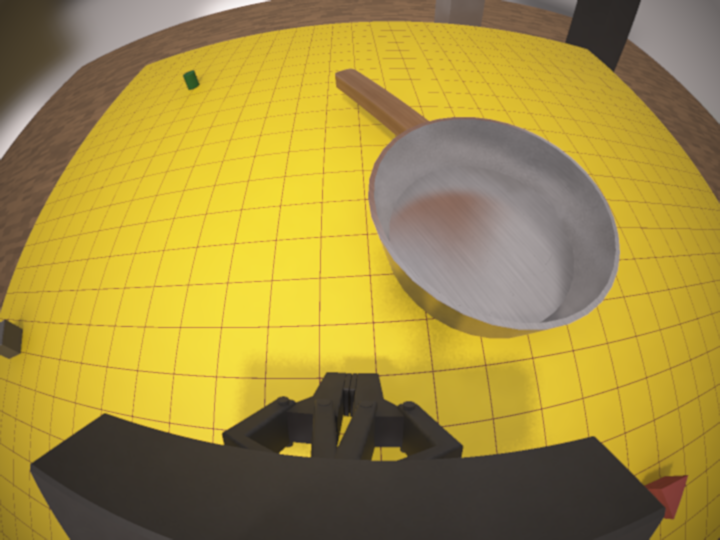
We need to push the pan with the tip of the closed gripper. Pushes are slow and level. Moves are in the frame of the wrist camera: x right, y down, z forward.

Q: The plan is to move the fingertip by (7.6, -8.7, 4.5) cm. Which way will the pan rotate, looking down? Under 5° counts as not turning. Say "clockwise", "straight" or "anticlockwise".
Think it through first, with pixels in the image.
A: The push goes from (352, 386) to (477, 215).
In the image, it goes mostly up.
The center of mass is at (485, 218). Projected to the push's height, it's at (492, 200).
The push's line passes through the center of mass.
Pushing up, through the center of mass, slides it with almost no turn.
Answer: straight

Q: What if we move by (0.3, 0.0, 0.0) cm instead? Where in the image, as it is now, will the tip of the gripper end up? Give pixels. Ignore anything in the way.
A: (358, 386)

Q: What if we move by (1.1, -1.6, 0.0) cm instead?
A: (376, 352)
